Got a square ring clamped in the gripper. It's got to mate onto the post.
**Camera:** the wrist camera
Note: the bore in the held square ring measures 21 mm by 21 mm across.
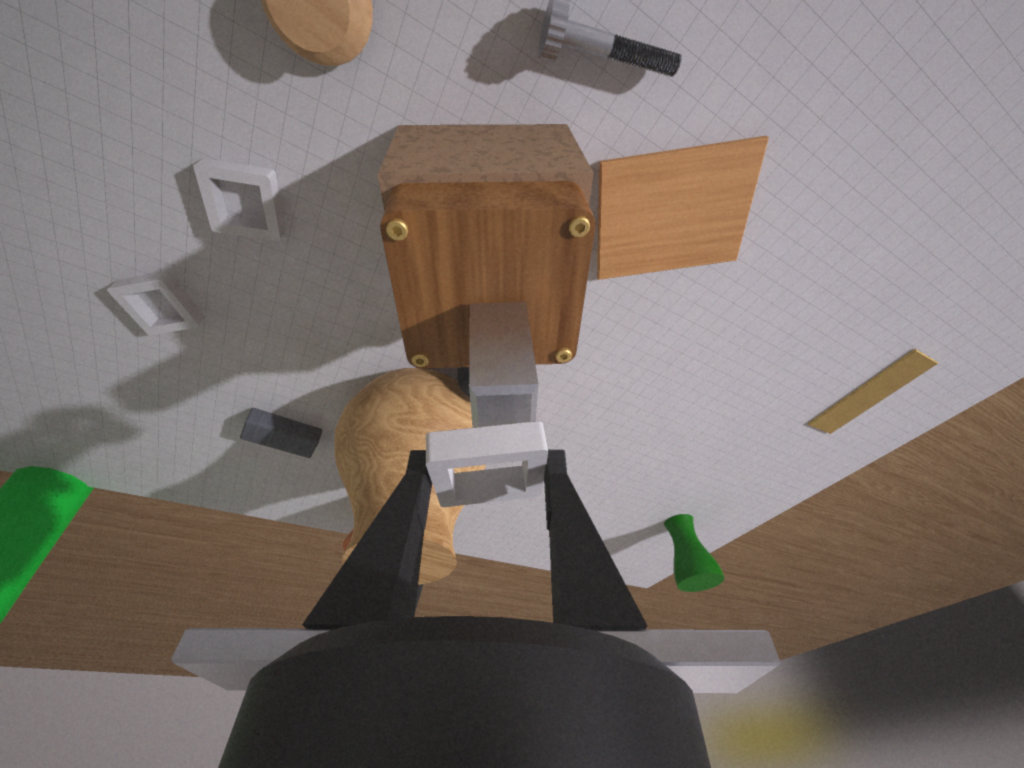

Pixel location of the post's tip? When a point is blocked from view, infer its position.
(504, 413)
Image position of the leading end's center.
(486, 453)
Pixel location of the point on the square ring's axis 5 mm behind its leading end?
(488, 469)
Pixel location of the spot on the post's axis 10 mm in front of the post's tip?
(506, 439)
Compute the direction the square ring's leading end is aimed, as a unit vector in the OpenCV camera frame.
[-0.12, -0.81, 0.57]
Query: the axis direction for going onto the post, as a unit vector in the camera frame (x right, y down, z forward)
[-0.06, -0.71, 0.70]
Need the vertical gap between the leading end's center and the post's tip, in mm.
12.6 mm
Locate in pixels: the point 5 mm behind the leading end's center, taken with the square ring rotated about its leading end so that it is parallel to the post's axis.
(487, 467)
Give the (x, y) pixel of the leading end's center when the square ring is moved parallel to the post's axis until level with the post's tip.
(486, 420)
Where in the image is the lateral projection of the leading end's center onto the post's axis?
(506, 446)
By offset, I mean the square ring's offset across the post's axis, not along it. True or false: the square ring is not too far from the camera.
False
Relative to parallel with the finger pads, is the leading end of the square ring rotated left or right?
Left
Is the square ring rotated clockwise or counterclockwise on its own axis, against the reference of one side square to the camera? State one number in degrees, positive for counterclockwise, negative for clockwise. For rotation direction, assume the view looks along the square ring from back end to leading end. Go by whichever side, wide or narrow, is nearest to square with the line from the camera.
0
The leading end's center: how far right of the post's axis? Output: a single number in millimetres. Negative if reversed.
-5.7
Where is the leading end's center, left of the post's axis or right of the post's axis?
Left
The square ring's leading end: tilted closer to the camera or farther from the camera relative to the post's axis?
Closer
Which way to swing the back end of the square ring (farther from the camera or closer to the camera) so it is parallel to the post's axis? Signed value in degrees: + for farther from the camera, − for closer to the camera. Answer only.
-10
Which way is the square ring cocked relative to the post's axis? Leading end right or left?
Left
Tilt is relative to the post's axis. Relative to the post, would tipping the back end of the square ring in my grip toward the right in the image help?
No
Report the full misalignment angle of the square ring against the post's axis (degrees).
10 degrees
